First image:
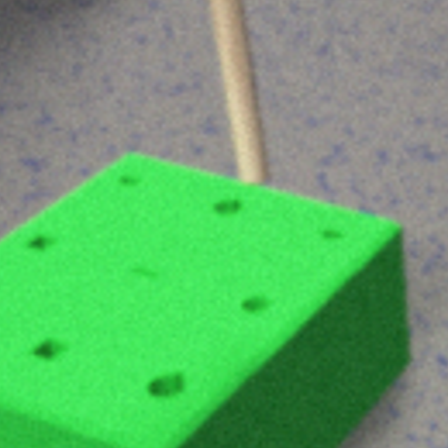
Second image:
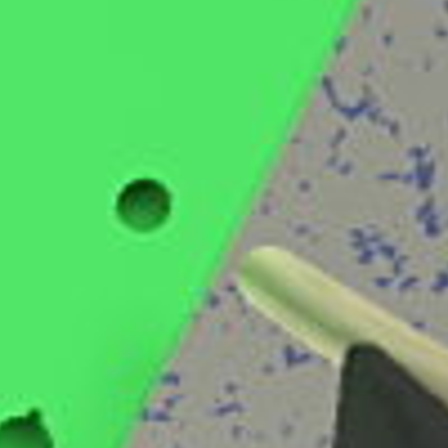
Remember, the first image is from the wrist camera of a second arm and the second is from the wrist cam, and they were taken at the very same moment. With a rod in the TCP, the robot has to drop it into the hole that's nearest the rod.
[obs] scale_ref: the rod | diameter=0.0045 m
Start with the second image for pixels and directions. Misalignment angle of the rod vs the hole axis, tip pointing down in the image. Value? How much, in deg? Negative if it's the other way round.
+5.6

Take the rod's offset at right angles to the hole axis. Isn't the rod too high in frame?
Yes

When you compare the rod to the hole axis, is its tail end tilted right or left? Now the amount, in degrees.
2.1° left
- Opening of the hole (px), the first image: x=255, y=304
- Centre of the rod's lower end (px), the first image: x=255, y=180
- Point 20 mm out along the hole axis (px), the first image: x=238, y=197
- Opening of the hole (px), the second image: x=144, y=205
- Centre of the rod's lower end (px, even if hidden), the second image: x=265, y=274
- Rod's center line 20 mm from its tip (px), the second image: x=358, y=336
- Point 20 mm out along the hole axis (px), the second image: x=215, y=274
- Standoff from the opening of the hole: 22.6 mm
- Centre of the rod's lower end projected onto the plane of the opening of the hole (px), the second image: x=178, y=197
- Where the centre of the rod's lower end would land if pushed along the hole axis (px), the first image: x=273, y=302
